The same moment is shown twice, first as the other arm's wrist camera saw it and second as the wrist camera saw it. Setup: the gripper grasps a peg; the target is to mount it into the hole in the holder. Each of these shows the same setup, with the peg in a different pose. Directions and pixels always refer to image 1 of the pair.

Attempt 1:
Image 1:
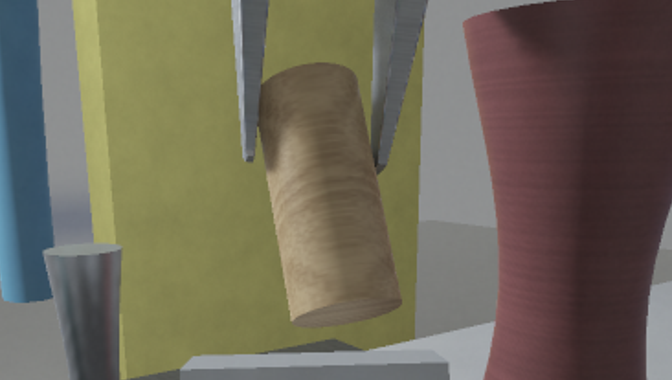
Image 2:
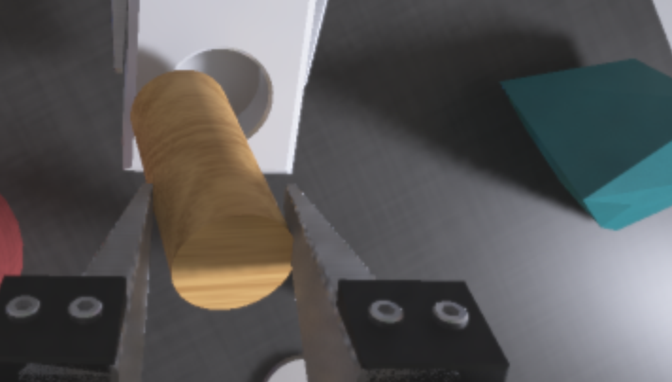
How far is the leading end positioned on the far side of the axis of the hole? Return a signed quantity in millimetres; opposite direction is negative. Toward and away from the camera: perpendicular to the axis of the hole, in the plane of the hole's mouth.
2

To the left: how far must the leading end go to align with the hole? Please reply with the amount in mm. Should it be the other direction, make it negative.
11

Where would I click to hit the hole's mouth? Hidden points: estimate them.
[297, 353]

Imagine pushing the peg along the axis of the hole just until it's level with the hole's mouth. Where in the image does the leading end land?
[347, 352]

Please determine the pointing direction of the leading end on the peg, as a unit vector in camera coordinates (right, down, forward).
[0.16, 0.97, -0.19]

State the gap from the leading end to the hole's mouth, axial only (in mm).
9 mm

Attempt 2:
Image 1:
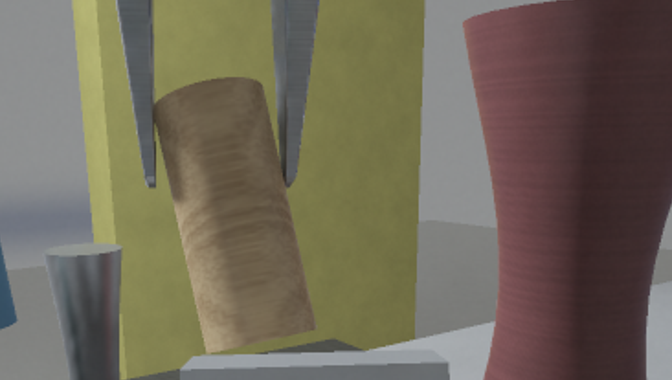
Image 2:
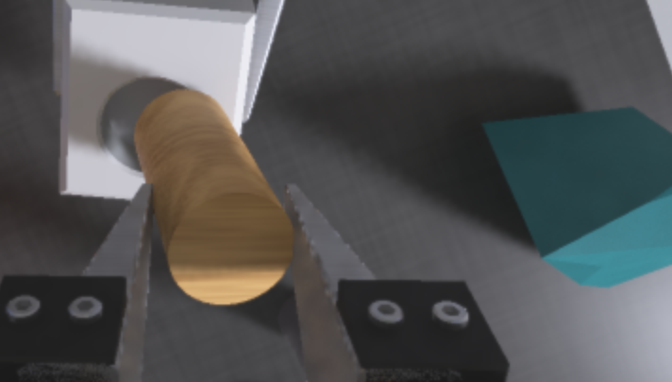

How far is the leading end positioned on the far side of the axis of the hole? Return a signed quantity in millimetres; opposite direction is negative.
-1

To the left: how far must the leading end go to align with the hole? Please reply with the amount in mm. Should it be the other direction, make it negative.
-8

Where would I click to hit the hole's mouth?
[297, 353]

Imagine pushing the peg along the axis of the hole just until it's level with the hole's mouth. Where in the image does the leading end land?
[262, 354]

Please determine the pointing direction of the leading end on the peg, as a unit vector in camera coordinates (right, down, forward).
[0.22, 0.98, 0.00]

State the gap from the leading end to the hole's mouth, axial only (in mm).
3 mm

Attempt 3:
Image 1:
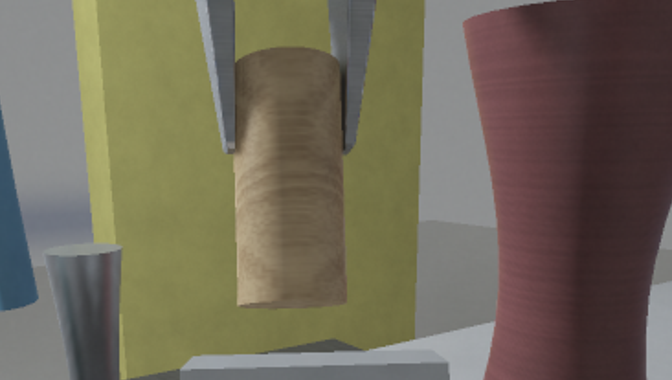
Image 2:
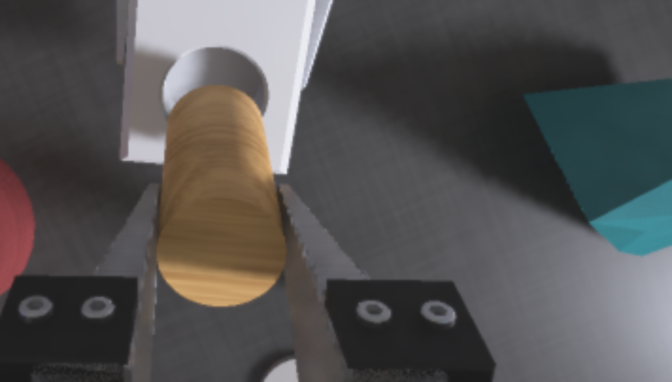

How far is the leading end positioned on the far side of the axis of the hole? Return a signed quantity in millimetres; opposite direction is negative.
4

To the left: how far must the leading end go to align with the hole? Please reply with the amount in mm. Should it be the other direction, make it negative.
-1

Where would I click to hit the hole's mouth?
[297, 353]

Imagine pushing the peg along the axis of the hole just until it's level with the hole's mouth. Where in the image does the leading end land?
[294, 354]

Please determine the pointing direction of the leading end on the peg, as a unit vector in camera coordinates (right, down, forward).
[0.03, 1.00, -0.04]

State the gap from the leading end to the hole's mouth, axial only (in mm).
11 mm

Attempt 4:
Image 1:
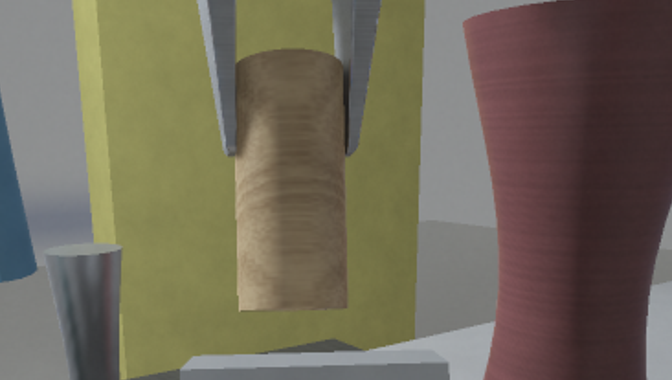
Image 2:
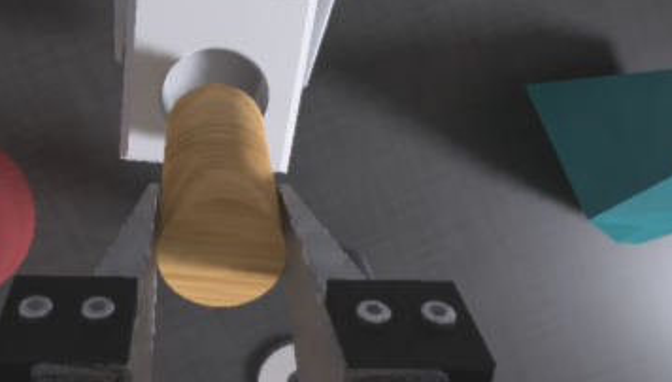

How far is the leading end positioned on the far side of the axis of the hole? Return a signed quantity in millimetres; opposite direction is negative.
4

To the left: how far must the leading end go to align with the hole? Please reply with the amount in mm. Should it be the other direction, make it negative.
-1

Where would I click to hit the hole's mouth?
[297, 353]

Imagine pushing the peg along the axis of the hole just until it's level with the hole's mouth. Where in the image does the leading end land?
[294, 354]

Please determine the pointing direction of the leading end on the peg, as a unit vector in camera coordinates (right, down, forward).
[0.02, 1.00, 0.01]

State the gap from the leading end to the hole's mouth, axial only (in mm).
10 mm

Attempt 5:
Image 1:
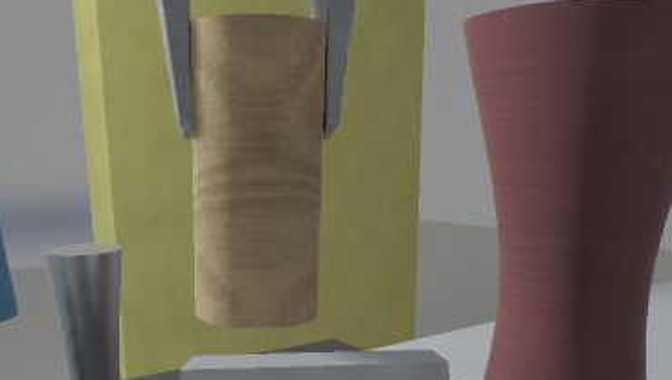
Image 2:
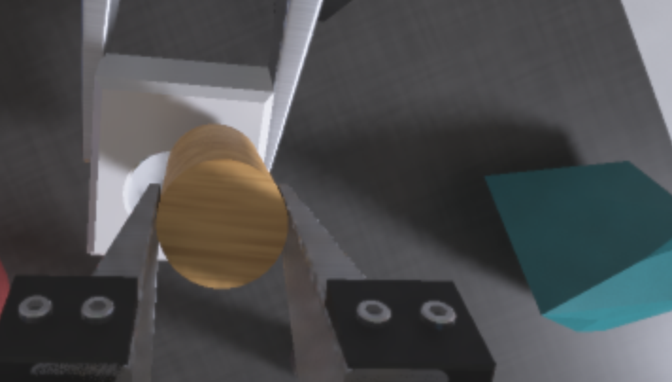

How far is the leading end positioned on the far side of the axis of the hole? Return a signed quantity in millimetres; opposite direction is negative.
-14

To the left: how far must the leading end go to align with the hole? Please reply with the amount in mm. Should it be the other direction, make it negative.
-9

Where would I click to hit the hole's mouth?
[297, 353]

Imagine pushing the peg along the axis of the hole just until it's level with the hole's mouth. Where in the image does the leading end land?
[257, 354]

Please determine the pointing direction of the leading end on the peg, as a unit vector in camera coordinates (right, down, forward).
[-0.01, 0.97, 0.26]

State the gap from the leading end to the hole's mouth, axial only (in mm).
8 mm
